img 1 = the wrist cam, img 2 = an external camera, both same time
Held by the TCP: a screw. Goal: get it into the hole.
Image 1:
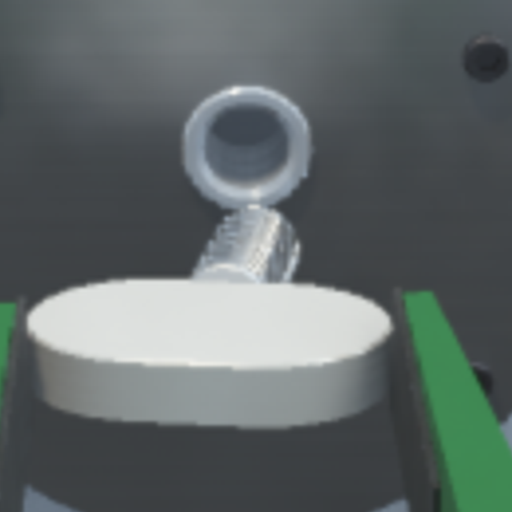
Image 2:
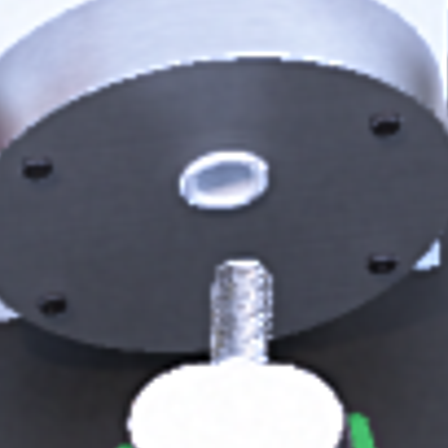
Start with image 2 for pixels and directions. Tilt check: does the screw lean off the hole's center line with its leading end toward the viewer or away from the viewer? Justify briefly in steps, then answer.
If it were straight, the screw would be seen about 56° from end-on
It's seen about 49° from end-on
Its back end leans 56 - 49 = 7° toward the viewer, so its leading end points away from the viewer
So: Away
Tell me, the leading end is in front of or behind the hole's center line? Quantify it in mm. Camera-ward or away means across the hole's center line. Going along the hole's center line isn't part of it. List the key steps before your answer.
Image 2: leading end at (242, 276), hole at (225, 184)
Image 1: leading end at (256, 246), hole at (247, 151)
Let g be the gap along the axis, d the offset away from image 2's camera, and s the offset to the right in image 2
s ≈ 0.3 mm
In image 2 it looks 16.5 mm out along the axis: 0.81 g + 0.59 d = 16.5
In image 1 it looks 10.9 mm out along the axis: 0.34 g + 0.94 d - 0.01 s = 10.9
Solving: g = 16.2 mm, d = 5.7 mm
So: Behind, 5.7 mm
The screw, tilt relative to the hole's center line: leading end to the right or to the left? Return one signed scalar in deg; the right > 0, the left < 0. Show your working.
Leading end at (242, 276)
30 mm back along its center line: (237, 410)
If it were straight, that would be at (266, 419)
The difference has a component of 27.4 px to the left
At about 5.93 px/mm, that's 27.4 / 5.93 = 4.6 mm
Its back end leans asin(4.6 / 30) = 9° that way, so its leading end points to the right
So: 9
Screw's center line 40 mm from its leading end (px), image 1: (199, 366)
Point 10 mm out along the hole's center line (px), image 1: (249, 180)
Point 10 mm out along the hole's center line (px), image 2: (232, 229)
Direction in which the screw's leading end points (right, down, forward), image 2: [0.07, -0.76, 0.65]
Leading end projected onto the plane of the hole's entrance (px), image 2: (229, 202)
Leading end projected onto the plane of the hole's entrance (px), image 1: (252, 194)
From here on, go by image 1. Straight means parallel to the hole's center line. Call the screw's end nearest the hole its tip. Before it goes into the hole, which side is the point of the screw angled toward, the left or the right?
It's angled toward the right.
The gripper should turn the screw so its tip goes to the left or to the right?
So the tip goes to the left.
